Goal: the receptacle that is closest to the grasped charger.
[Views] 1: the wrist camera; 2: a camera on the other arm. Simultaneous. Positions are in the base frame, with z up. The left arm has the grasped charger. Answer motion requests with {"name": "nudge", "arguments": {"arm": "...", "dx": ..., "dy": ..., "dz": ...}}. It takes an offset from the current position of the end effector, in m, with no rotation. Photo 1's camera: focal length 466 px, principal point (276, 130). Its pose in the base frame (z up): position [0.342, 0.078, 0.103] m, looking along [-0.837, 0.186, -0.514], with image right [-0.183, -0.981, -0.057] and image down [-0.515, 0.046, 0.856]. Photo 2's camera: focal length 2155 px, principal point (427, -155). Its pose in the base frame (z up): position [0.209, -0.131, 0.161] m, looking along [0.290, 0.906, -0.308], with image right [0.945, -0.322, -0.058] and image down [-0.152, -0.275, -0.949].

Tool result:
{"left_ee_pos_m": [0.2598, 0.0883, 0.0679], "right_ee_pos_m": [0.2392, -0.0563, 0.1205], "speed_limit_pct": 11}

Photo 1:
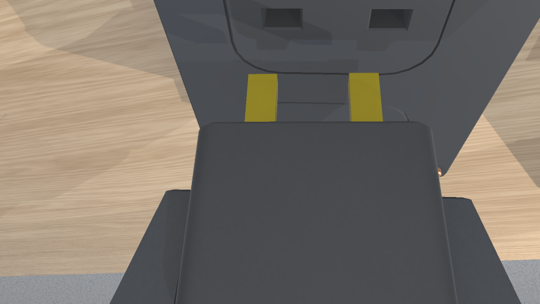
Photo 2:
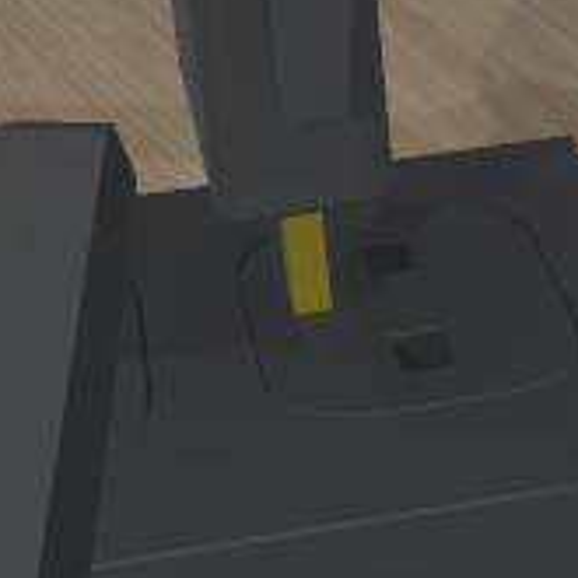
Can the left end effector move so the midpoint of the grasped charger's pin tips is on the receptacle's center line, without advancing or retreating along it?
{"name": "nudge", "arguments": {"arm": "left", "dx": 0.0111, "dy": -0.0059, "dz": 0.0000}}
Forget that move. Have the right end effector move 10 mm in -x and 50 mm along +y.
{"name": "nudge", "arguments": {"arm": "right", "dx": -0.0100, "dy": 0.0500, "dz": 0.0000}}
